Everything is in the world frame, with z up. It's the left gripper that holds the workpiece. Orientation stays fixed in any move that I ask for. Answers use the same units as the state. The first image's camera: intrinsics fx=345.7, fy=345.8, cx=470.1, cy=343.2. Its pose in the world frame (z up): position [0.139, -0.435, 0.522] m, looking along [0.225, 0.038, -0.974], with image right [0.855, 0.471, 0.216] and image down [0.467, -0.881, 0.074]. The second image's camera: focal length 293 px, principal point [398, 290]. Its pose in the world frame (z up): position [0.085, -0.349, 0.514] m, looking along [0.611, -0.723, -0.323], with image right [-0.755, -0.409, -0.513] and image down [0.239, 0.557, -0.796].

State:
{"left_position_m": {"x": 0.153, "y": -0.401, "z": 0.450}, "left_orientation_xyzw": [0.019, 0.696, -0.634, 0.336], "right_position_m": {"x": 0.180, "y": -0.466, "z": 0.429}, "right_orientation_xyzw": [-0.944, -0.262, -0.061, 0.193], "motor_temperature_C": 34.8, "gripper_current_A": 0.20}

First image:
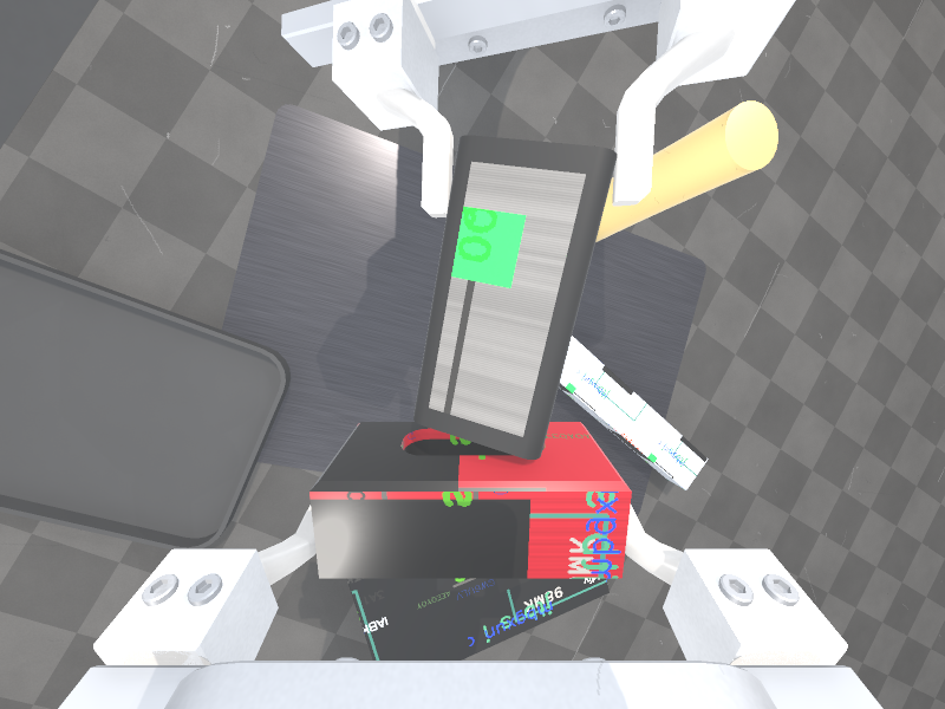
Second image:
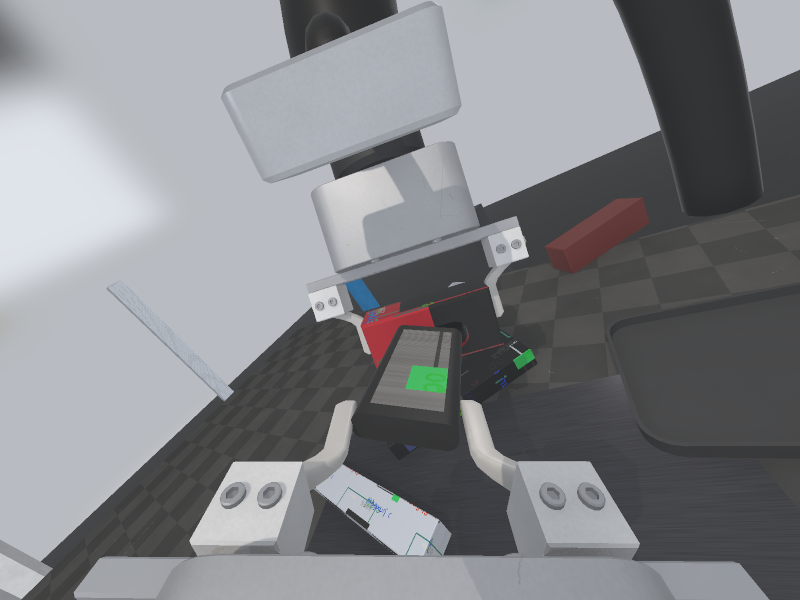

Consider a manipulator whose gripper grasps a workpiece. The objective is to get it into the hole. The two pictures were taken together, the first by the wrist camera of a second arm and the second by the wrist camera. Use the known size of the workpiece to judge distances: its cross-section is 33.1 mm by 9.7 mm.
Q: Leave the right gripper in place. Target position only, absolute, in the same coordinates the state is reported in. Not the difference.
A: {"x": 0.180, "y": -0.466, "z": 0.429}

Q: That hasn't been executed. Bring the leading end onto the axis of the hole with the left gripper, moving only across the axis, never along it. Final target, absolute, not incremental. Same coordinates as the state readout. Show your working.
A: Now at {"x": 0.153, "y": -0.401, "z": 0.450}
Move by {"x": 0.000, "y": 0.001, "z": -0.006}
x: 0.153 + 0.000 = 0.153
y: -0.401 + 0.001 = -0.400
z: 0.450 - 0.006 = 0.444
Final answer: {"x": 0.153, "y": -0.400, "z": 0.444}
